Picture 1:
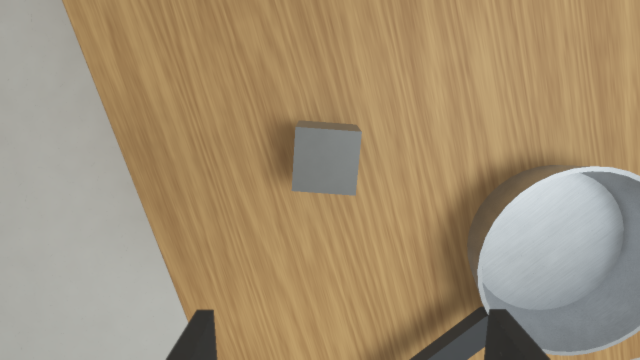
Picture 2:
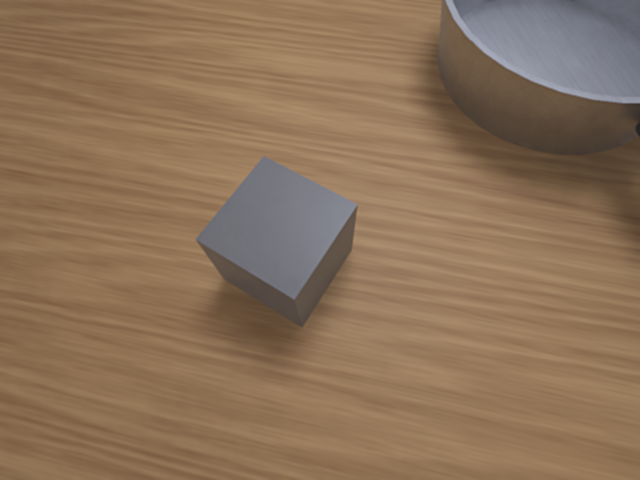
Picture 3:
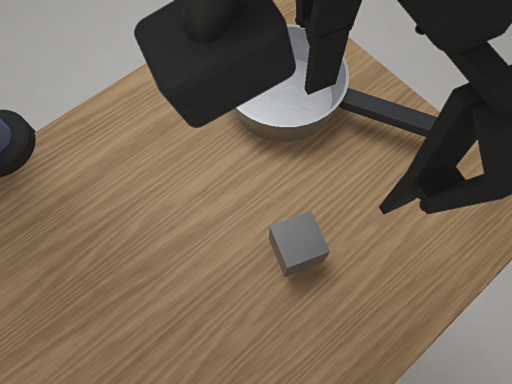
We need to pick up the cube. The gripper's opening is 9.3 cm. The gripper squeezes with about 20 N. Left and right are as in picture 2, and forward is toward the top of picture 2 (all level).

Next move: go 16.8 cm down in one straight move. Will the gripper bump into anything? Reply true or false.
false
